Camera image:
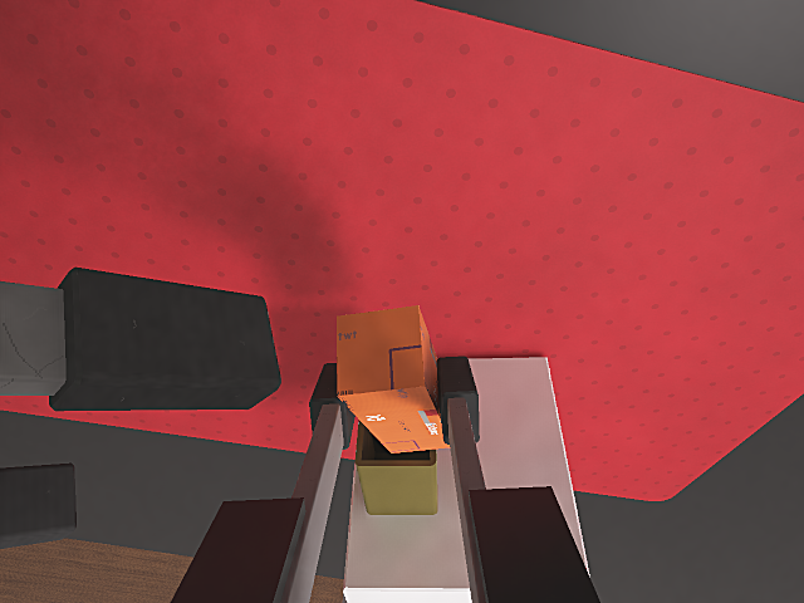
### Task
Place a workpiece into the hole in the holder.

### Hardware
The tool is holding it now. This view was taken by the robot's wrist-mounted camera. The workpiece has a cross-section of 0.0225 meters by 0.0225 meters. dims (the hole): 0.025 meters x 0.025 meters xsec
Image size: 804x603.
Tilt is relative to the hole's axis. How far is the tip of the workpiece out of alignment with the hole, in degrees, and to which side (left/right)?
8 degrees, right
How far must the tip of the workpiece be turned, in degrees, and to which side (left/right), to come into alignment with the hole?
8 degrees, left
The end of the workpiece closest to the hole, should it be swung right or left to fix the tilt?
It should be swung left.
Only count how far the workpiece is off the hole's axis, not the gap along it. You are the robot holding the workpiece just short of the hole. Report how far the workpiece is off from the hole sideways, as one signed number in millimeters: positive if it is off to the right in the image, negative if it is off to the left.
+9.0 mm
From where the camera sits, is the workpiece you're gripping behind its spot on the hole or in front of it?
In front
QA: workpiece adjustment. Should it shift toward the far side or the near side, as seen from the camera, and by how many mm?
Far side, 1.5 mm
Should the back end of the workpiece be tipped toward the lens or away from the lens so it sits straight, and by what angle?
Away from the lens, 17°
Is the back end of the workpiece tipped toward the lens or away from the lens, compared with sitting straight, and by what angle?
Toward the lens, 17°
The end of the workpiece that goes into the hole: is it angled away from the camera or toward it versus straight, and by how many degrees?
Away from the camera, 17°
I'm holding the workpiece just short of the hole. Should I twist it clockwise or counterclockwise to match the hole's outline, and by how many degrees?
Clockwise, 3 degrees.
